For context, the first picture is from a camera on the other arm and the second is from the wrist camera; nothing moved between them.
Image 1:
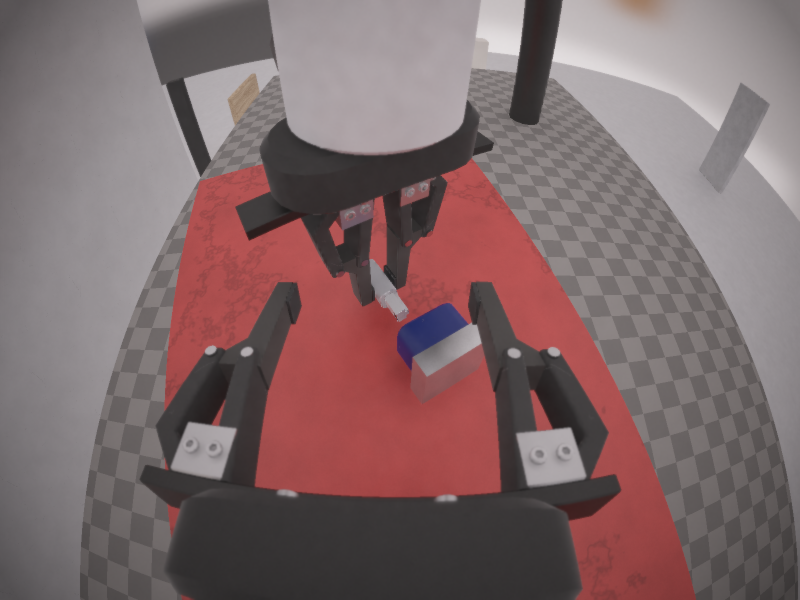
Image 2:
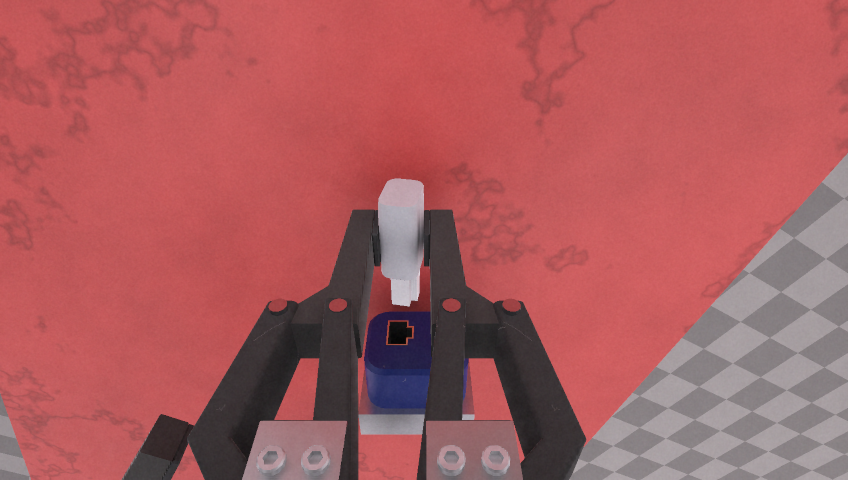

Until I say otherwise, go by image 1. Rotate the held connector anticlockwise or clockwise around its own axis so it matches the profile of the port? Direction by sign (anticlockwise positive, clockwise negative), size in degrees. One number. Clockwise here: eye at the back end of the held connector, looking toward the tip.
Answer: 10.3
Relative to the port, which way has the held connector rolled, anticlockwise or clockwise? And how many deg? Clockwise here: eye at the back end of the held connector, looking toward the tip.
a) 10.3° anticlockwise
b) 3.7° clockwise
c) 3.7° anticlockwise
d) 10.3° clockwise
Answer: d
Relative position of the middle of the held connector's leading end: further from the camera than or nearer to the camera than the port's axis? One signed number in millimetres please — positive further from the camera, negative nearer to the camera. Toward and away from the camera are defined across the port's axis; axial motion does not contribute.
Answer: 4
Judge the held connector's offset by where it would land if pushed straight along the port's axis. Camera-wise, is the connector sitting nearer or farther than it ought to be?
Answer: farther
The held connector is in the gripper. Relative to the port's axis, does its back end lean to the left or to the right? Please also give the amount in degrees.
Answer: 1.0° right
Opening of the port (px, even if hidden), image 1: (412, 335)
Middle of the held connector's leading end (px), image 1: (401, 316)
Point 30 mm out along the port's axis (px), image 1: (387, 300)
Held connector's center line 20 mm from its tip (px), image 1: (385, 293)
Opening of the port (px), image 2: (397, 332)
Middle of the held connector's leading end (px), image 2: (404, 294)
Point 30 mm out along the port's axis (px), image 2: (394, 272)
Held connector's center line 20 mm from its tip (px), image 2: (403, 253)
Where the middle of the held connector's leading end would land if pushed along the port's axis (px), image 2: (405, 326)
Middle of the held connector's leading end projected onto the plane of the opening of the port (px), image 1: (416, 335)
